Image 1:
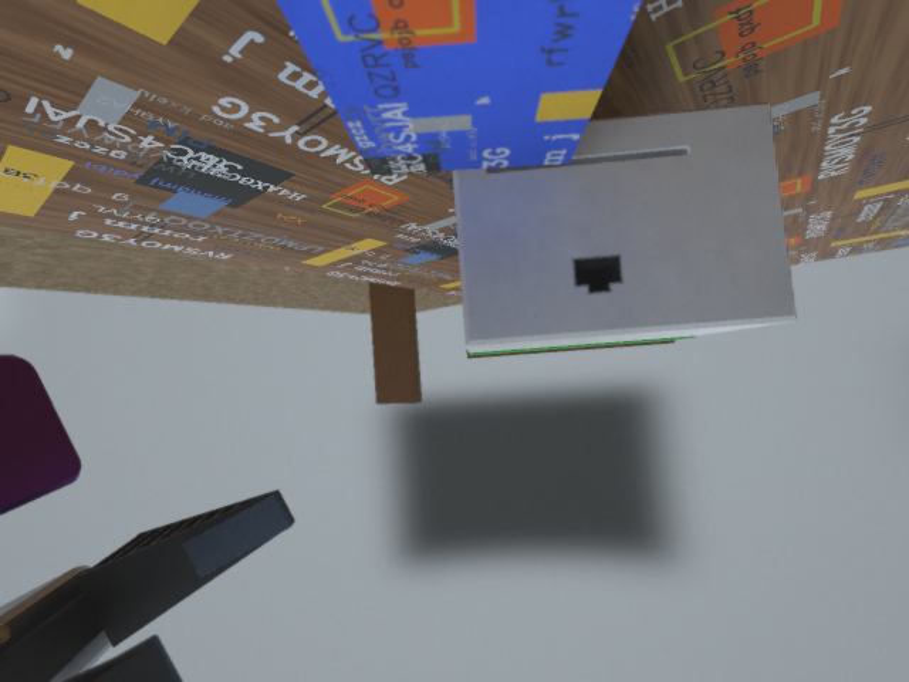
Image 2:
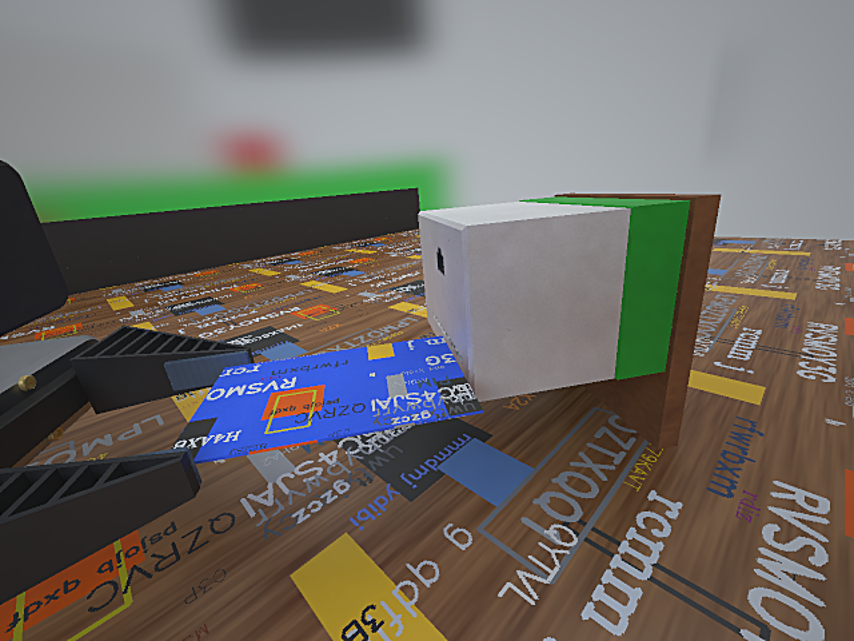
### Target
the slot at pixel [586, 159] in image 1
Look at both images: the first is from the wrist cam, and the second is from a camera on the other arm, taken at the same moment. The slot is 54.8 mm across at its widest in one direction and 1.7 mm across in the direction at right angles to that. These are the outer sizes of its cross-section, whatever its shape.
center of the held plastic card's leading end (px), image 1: (469, 168)
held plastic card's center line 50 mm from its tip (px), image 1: (463, 22)
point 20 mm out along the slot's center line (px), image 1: (608, 118)
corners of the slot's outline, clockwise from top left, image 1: (489, 166), (685, 147), (686, 153), (490, 172)
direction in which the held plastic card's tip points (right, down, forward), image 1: [0.05, 0.06, 1.00]
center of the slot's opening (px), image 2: (445, 333)
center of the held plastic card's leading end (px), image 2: (459, 366)
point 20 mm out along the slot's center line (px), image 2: (399, 340)
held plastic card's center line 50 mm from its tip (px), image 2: (313, 390)
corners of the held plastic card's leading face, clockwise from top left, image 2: (443, 336), (482, 407), (482, 409), (443, 338)
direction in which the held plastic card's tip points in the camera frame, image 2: [0.98, -0.14, 0.14]
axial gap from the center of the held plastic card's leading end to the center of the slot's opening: 2.4 mm
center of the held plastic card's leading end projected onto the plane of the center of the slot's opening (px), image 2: (465, 365)
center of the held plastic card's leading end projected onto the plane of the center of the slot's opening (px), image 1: (469, 172)
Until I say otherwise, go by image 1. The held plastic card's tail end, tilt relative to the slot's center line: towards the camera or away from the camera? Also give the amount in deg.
0 deg
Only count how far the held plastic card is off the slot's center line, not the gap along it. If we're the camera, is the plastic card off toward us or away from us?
toward us
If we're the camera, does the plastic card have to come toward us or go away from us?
away from us
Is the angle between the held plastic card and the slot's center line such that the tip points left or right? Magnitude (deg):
0 deg
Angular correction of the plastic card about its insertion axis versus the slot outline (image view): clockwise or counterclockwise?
counterclockwise
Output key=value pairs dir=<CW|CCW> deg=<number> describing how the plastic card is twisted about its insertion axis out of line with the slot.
dir=CW deg=2
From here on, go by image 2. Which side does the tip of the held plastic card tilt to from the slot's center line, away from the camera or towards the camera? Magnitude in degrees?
0 deg
